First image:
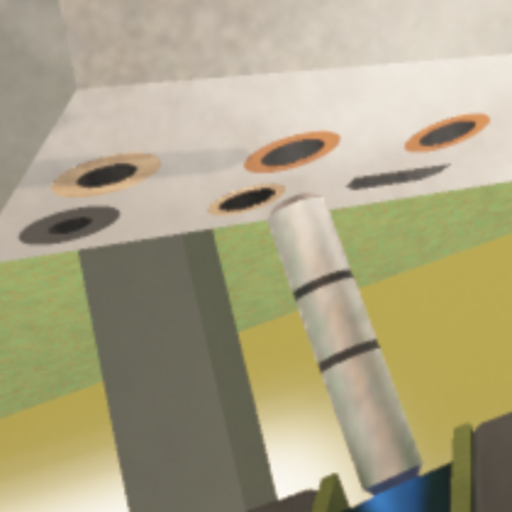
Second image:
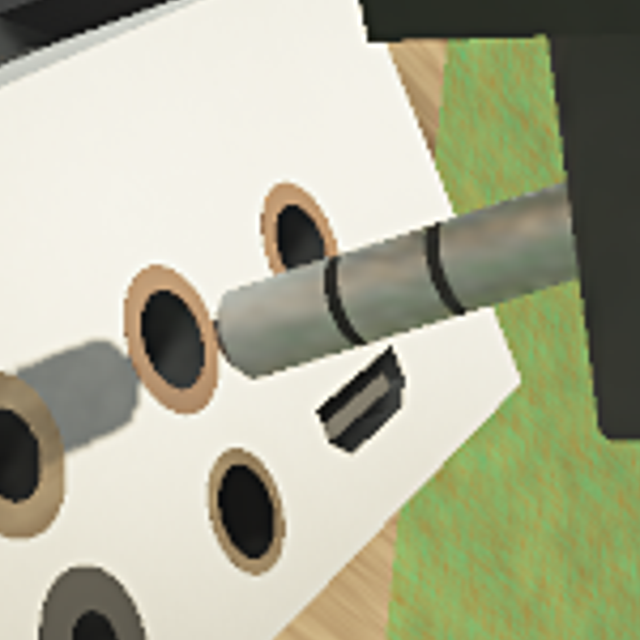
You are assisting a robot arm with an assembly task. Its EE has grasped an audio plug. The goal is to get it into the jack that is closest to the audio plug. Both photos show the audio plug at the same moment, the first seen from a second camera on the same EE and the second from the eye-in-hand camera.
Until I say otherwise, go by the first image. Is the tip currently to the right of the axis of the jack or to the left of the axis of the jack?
left
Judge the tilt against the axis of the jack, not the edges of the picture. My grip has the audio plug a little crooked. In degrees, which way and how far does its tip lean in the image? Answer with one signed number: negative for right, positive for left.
4°
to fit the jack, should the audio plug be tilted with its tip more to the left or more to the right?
right
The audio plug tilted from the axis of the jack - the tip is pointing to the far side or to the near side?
near side
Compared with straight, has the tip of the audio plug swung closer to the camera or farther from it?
closer
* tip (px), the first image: (292, 201)
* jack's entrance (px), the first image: (292, 152)
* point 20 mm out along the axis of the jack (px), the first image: (344, 334)
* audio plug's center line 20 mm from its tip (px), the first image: (359, 386)
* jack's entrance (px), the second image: (172, 339)
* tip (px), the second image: (231, 338)
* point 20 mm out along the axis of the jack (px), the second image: (419, 263)
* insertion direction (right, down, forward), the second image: [-0.90, 0.28, 0.34]
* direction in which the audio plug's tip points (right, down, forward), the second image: [-0.92, 0.29, 0.26]
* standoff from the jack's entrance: 5.2 mm
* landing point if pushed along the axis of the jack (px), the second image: (170, 356)
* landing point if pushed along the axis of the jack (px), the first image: (280, 156)
